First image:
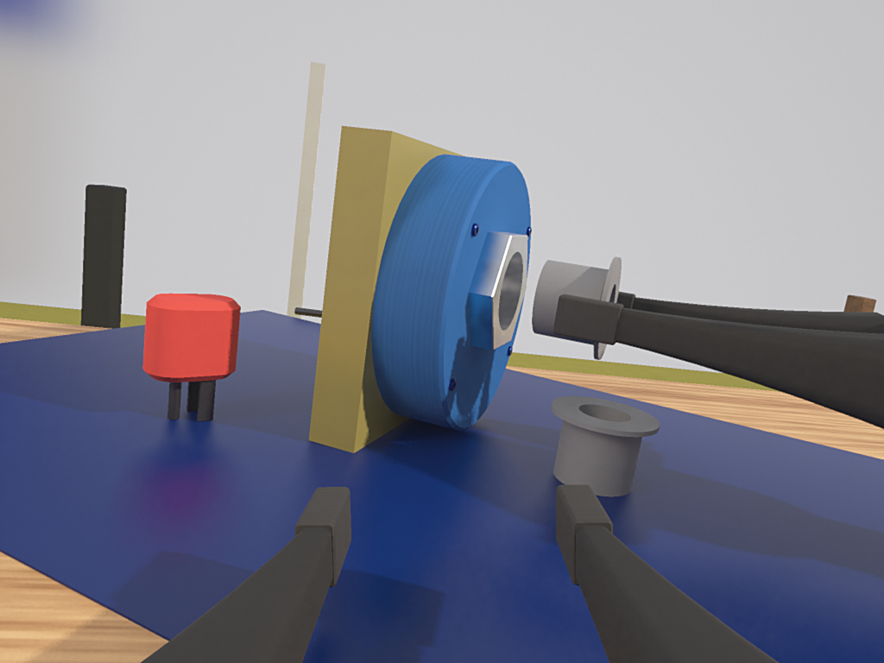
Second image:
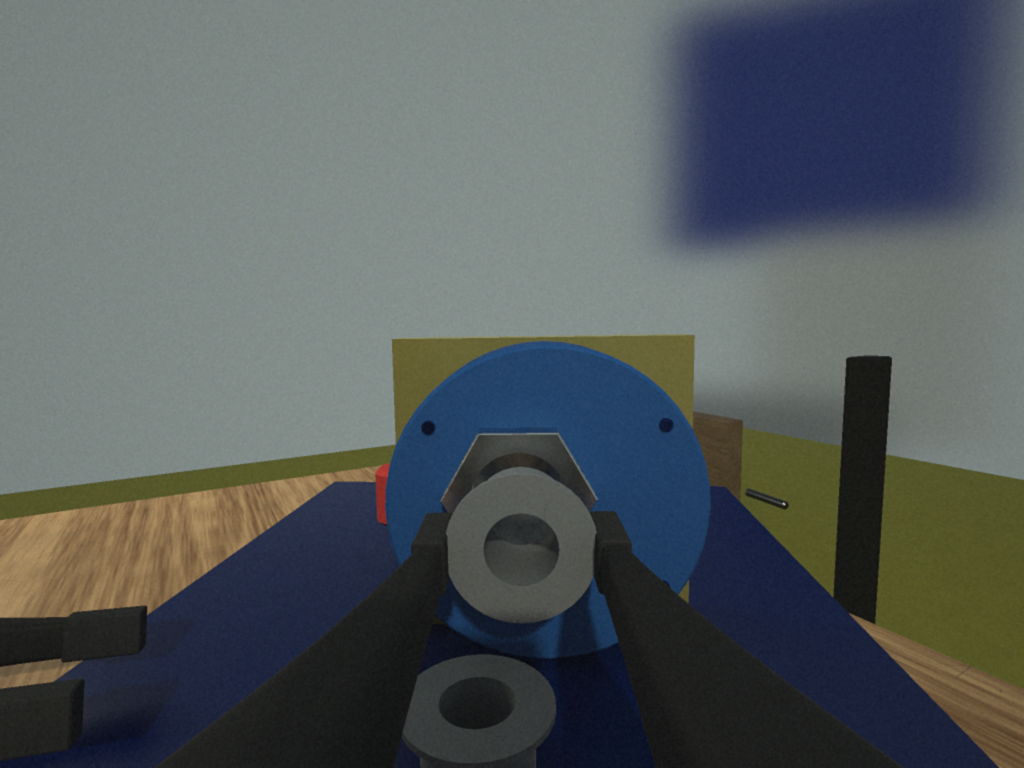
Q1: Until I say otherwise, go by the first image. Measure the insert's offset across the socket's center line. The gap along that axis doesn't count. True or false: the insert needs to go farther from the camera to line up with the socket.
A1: False
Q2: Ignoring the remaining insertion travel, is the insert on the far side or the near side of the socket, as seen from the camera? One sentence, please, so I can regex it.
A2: It is on the far side.
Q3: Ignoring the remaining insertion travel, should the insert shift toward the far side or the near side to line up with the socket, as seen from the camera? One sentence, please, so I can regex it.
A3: It should shift toward the near side.
